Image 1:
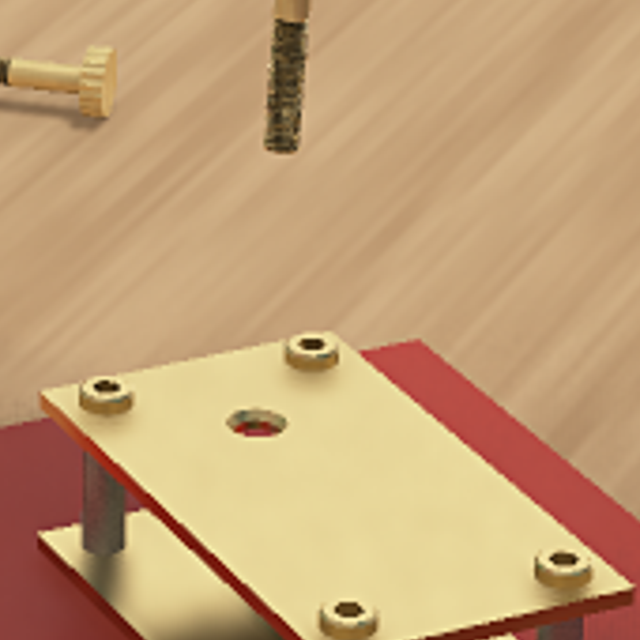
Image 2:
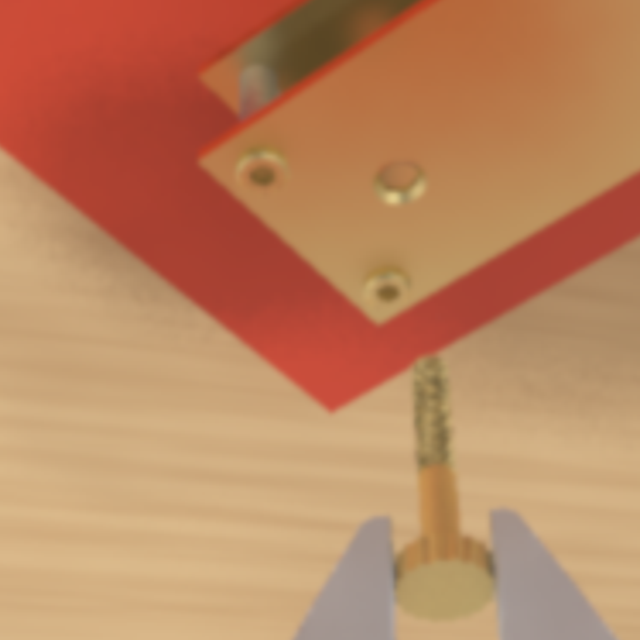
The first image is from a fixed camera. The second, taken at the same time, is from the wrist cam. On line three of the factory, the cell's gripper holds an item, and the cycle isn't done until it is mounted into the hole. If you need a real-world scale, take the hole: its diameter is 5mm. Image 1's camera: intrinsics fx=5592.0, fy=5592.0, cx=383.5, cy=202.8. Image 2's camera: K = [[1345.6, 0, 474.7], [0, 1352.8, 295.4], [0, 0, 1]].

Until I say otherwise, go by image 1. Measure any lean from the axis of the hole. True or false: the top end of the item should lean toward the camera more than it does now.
True
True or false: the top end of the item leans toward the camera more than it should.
False
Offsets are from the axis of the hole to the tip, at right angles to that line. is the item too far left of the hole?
no
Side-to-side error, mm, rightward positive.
1.6 mm
